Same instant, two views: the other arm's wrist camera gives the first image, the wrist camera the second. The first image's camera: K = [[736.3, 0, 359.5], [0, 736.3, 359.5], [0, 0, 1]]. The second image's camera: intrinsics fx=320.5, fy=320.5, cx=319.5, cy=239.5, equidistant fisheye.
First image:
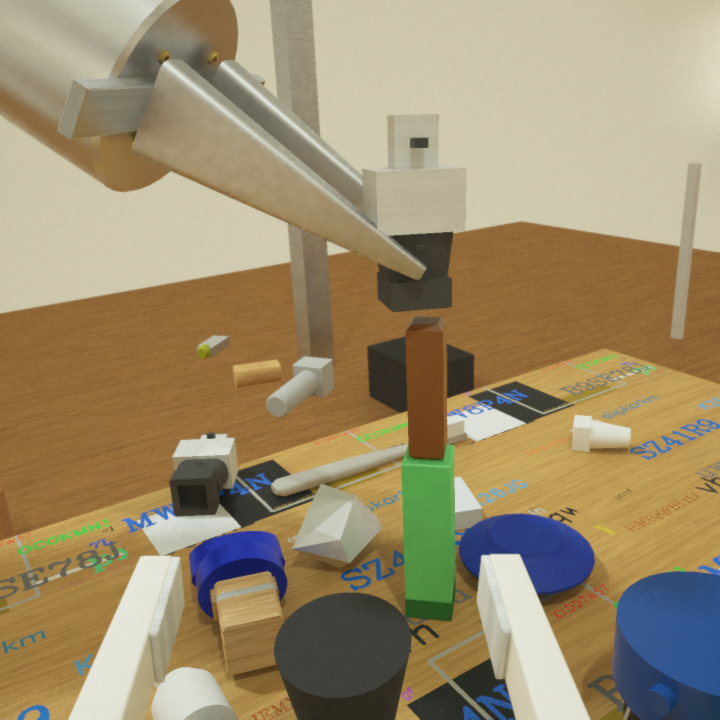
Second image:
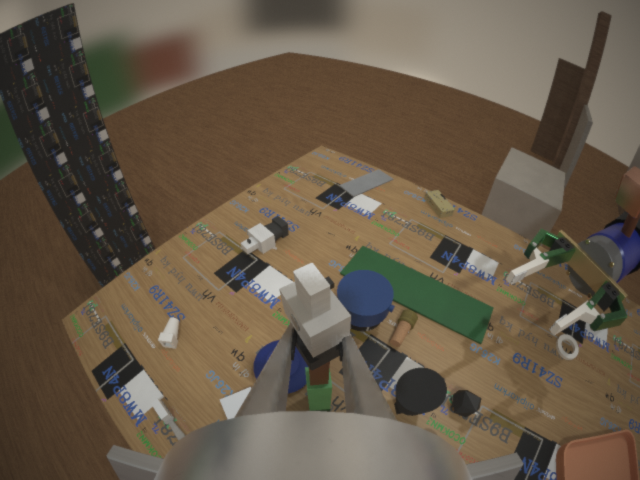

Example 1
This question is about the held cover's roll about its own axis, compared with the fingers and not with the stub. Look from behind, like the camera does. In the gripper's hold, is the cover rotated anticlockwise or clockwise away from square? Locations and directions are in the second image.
It's rotated anticlockwise by 31 degrees.
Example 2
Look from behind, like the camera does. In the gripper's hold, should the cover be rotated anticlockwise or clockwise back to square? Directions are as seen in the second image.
It should be rotated clockwise by 31 degrees.
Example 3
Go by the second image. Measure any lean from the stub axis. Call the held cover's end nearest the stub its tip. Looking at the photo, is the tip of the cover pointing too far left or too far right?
It's pointing too far right.
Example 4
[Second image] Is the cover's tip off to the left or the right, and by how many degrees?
The right, 2°
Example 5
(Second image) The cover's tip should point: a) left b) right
a
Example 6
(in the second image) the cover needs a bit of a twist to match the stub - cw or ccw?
cw
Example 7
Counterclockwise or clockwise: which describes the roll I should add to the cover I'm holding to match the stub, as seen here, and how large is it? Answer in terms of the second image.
Clockwise, 24°.
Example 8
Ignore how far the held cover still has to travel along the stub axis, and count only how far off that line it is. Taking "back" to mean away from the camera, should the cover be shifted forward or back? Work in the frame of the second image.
back
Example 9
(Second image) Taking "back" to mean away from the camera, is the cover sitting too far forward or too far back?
too far forward
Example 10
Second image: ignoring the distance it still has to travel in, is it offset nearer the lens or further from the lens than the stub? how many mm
nearer the lens, 4.5 mm
